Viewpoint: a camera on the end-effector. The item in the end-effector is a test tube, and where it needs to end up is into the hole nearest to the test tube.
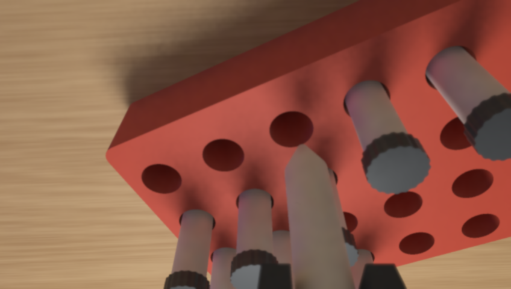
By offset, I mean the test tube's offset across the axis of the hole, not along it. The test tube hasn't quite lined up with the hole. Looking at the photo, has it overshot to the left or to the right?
It has overshot to the right.
